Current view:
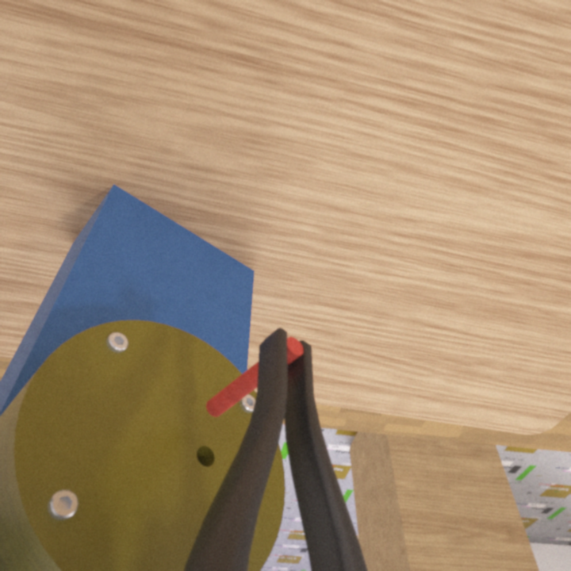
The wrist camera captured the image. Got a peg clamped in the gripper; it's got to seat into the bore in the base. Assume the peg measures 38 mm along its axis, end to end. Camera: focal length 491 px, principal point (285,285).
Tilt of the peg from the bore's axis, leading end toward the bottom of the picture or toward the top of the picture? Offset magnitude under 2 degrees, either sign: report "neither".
neither

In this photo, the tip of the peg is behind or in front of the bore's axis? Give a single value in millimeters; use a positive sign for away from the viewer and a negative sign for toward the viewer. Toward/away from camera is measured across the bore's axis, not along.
+3.1

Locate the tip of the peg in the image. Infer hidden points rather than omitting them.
(213,408)

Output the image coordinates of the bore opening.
(205,456)

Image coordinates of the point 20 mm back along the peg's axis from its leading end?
(253,377)

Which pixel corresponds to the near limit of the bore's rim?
(198,461)

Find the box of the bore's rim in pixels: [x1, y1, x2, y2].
[196, 445, 214, 466]

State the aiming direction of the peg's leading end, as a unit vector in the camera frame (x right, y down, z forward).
[-0.64, 0.57, 0.51]

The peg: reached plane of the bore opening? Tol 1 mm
no

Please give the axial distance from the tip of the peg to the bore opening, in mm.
11.2

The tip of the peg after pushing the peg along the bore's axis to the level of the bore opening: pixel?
(193,423)

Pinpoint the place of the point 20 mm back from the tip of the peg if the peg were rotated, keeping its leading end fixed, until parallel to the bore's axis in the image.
(253,377)
